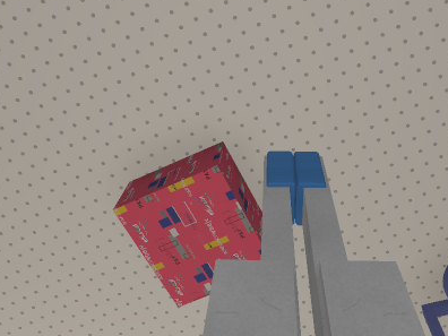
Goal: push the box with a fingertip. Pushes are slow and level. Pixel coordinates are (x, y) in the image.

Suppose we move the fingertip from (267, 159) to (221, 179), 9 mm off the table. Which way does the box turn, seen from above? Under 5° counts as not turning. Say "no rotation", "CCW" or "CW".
CCW

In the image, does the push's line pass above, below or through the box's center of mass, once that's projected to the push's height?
Above it

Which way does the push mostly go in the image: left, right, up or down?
left
